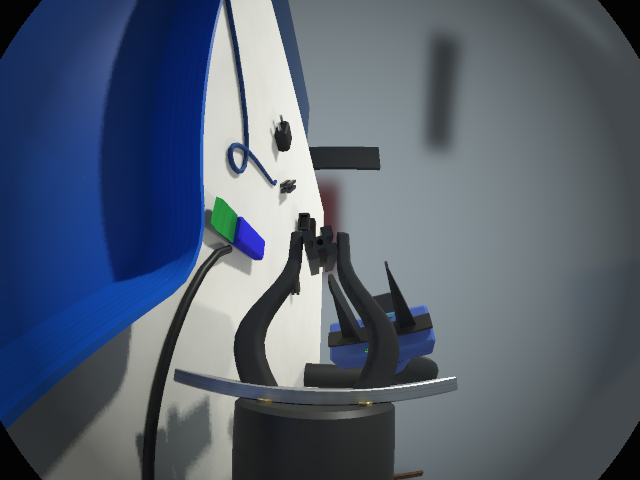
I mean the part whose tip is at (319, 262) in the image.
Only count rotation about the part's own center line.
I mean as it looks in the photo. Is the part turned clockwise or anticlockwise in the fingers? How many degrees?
16° anticlockwise
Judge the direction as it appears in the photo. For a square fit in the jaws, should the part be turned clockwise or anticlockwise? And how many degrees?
16° clockwise
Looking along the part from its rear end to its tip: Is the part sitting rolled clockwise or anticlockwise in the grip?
anticlockwise
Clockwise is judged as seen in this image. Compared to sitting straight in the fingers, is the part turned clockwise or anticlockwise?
anticlockwise
